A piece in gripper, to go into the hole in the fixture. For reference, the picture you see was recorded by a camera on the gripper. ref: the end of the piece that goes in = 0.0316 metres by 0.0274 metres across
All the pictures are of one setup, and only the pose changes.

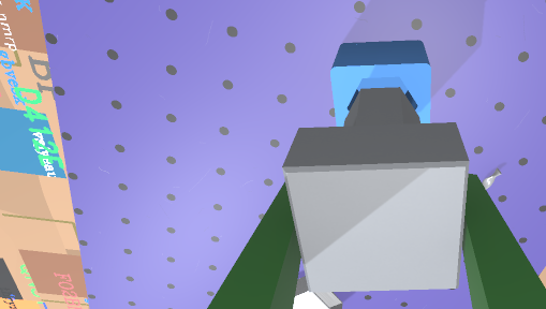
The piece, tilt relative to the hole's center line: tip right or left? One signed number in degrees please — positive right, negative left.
0
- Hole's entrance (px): [382, 107]

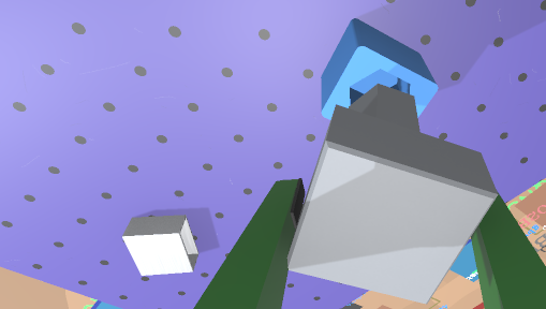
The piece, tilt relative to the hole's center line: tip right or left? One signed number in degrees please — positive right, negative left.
+7
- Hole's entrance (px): [379, 100]

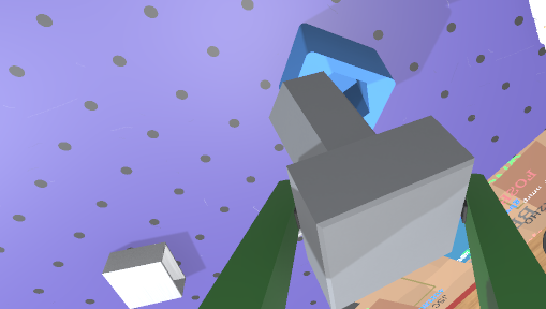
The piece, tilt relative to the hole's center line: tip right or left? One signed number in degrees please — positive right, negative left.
-14
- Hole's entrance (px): [339, 103]

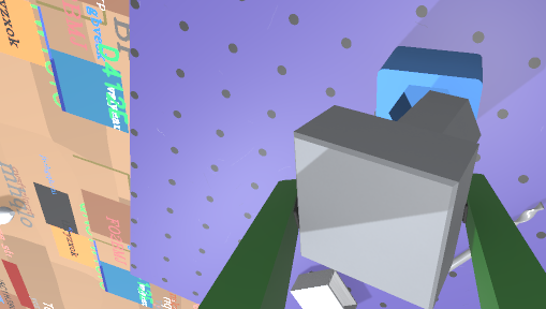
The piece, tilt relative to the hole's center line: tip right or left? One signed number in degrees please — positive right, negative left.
+13
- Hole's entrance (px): [424, 117]
